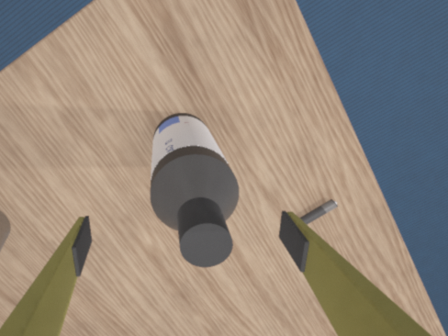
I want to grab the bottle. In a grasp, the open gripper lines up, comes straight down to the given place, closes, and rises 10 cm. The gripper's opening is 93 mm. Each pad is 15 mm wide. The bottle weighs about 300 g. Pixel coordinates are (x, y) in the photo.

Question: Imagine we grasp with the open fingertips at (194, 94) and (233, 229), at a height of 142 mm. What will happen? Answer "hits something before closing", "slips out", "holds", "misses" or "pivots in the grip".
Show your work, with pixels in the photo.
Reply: Way in: clear.
The fingers overlap it by 34 mm from their tips.
They meet a corner or a slope.
That's too steep for friction to hold.
Answer: slips out
